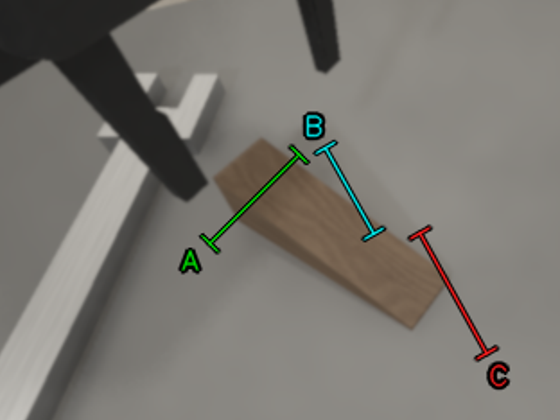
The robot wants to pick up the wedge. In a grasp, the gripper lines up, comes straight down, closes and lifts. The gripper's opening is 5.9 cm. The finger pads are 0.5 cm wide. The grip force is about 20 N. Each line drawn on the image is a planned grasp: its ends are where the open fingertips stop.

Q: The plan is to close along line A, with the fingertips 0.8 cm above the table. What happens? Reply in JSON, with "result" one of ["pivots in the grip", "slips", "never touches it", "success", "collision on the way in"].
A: {"result": "success"}
